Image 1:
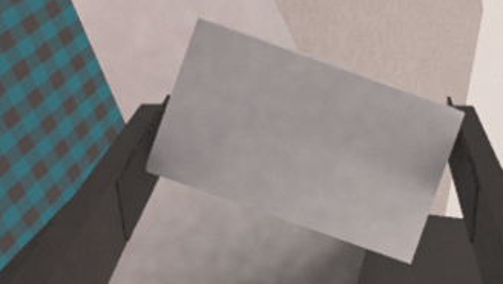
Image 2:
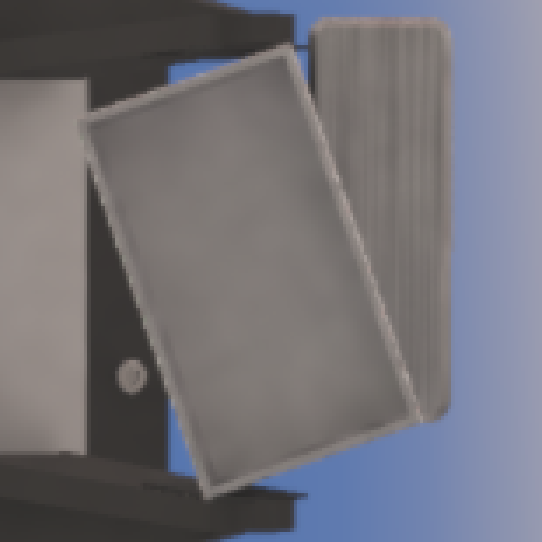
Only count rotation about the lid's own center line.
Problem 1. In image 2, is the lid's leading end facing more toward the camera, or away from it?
Toward
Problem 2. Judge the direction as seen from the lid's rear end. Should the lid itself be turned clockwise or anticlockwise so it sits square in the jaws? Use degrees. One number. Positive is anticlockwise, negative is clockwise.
19
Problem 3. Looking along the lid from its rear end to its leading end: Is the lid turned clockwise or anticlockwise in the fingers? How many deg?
19 deg clockwise
